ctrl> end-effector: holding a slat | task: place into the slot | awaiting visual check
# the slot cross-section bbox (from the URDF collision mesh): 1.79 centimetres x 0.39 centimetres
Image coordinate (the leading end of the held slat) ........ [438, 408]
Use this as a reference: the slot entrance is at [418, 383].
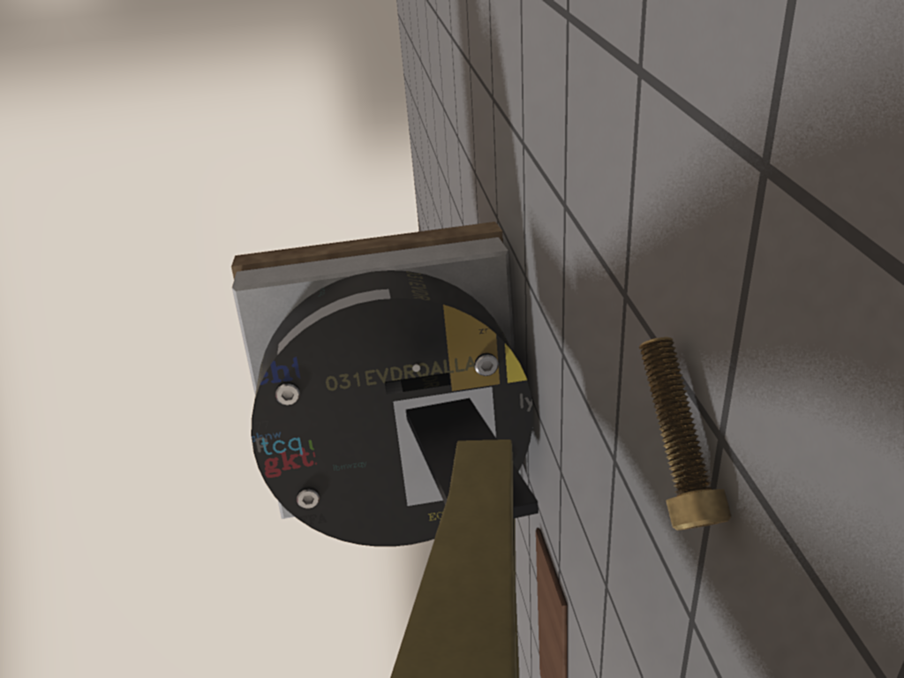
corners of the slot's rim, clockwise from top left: [384, 381], [449, 372], [451, 385], [386, 394]
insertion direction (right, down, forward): [-0.14, -0.39, 0.91]
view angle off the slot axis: 26.6°
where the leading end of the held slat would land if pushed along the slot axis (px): [430, 381]

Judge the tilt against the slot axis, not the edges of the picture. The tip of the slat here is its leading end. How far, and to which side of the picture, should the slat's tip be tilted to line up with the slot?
6.3° to the right

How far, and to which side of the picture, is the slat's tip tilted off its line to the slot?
6.3° to the left
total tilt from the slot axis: 6.5°
